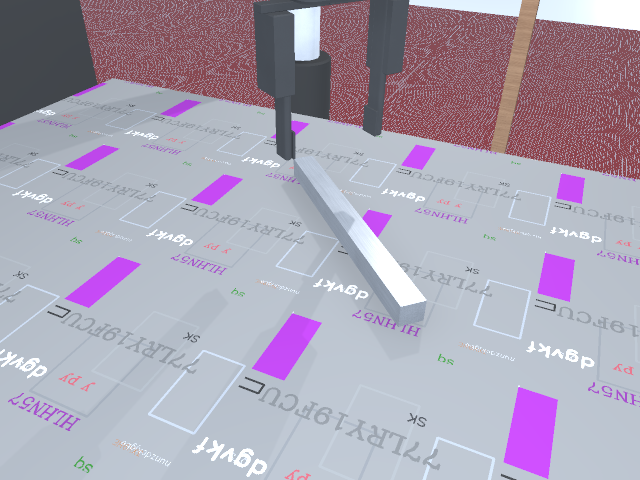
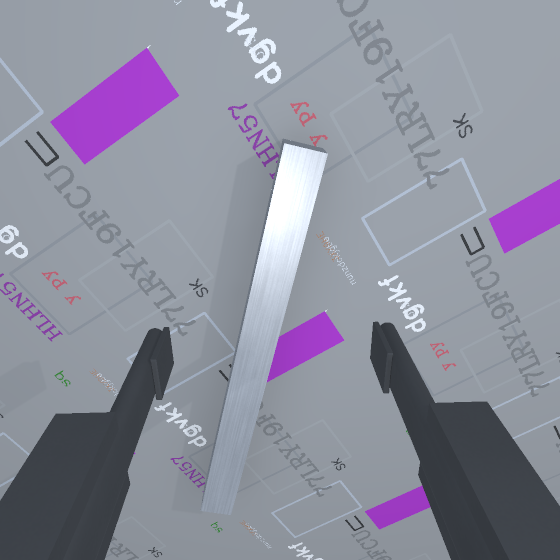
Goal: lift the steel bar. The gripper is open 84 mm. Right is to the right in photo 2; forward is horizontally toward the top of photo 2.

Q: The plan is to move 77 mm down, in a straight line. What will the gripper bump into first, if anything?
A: The table

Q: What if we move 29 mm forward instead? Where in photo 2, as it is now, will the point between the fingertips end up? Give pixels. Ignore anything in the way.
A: (271, 280)

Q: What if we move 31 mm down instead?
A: (271, 308)

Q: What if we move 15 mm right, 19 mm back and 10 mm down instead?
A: (305, 366)

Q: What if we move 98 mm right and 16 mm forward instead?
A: (509, 306)

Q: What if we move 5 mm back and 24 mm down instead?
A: (271, 324)

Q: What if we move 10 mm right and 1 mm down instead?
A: (295, 341)
